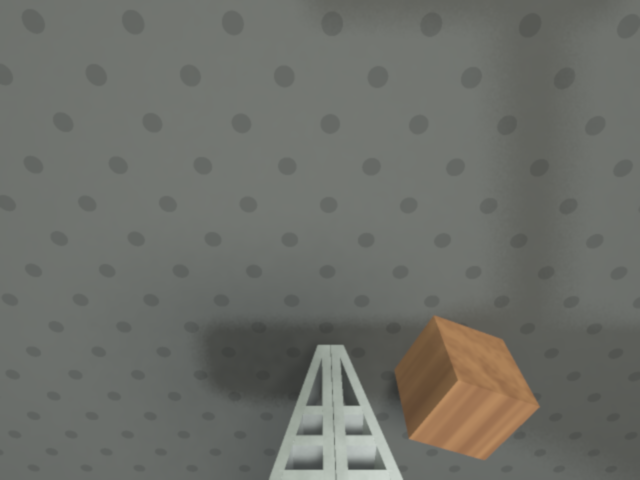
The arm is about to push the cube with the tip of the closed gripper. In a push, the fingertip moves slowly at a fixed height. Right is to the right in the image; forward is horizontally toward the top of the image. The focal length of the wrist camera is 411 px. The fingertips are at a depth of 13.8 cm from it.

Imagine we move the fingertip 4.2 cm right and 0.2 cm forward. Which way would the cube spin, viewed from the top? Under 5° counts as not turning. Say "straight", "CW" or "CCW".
CW

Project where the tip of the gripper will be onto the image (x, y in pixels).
(455, 353)
